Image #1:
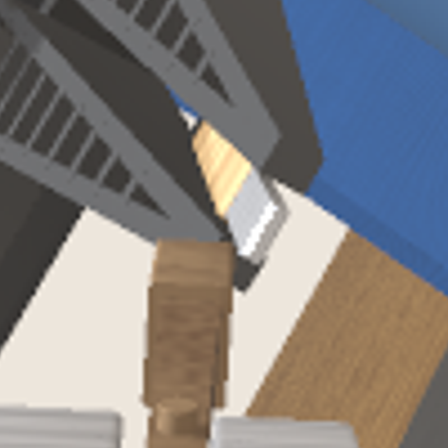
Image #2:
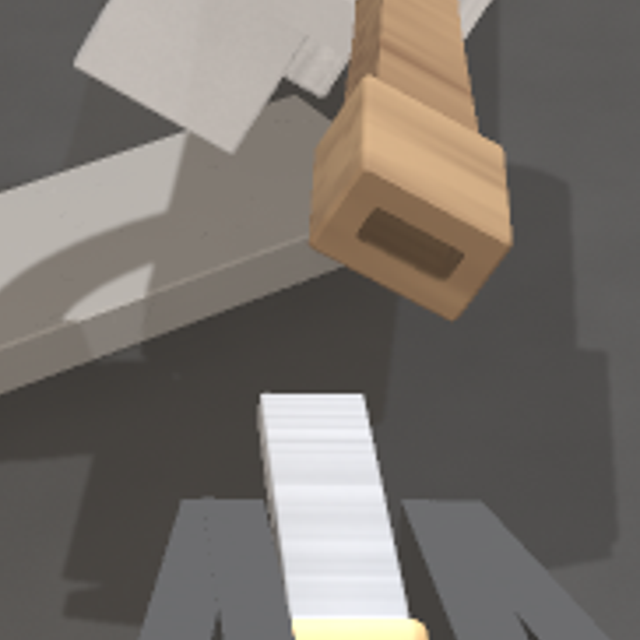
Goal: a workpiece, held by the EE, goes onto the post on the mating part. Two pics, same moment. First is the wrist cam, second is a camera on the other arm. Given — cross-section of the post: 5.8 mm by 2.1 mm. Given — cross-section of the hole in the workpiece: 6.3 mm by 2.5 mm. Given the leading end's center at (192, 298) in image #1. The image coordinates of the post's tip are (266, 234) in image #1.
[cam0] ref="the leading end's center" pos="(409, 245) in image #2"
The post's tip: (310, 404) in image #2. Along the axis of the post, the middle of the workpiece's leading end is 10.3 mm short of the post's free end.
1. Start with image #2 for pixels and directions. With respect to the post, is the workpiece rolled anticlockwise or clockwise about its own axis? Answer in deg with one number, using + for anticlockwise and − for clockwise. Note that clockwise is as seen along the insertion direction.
+27
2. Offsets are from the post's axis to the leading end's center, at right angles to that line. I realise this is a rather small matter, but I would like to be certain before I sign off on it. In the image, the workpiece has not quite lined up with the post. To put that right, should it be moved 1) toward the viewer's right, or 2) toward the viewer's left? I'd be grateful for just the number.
2
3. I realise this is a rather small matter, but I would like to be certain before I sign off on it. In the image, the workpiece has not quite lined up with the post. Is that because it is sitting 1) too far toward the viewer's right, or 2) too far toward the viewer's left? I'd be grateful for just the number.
1
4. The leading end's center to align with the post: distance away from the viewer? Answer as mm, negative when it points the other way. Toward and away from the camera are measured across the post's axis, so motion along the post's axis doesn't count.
+3
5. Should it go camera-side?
No.
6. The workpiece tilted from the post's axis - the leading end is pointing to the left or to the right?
left
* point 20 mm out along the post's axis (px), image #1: (288, 283)
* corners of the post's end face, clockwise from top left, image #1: (273, 205), (288, 213), (258, 264), (243, 255)
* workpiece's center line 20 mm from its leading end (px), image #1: (183, 382)
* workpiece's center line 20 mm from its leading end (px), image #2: (408, 98)
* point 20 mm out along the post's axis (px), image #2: (281, 235)
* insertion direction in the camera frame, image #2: [0.02, 0.46, -0.89]
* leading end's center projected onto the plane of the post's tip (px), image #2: (434, 334)
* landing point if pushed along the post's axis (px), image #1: (186, 272)
